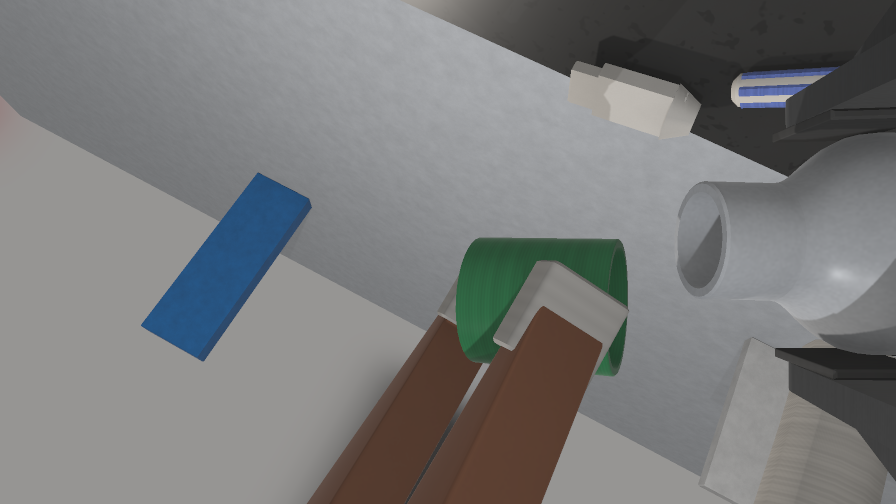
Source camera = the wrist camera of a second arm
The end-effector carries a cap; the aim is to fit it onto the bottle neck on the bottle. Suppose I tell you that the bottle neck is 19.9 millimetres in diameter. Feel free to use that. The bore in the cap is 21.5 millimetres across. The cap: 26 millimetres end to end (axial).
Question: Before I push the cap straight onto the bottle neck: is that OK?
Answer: Not yet. Swing the cap's rear end 27 degrees to the near side, pivoting on its leading end. Shift the cap 11.8 mm toward the top of the picture and 4.6 mm to the near side. Then guide it straight on.
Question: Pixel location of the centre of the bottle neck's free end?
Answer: (698, 240)
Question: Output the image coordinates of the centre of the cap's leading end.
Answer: (618, 307)
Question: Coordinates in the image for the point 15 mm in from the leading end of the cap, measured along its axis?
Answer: (535, 302)
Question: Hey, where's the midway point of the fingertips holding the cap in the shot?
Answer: (535, 277)
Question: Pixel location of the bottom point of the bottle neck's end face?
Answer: (697, 298)
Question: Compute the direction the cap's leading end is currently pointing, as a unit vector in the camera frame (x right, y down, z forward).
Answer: [0.91, 0.02, -0.42]
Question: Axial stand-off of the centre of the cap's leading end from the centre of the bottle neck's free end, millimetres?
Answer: 12.0 mm
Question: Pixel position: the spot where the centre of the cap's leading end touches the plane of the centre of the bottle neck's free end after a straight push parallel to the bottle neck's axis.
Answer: (685, 308)
